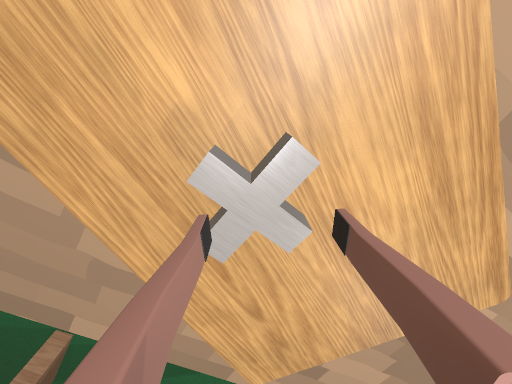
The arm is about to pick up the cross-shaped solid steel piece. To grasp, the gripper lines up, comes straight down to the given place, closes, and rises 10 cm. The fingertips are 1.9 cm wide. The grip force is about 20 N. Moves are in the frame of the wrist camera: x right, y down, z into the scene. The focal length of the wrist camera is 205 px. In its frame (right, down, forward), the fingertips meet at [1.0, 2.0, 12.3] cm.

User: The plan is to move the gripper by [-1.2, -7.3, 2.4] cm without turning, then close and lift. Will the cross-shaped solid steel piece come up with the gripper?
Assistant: No.
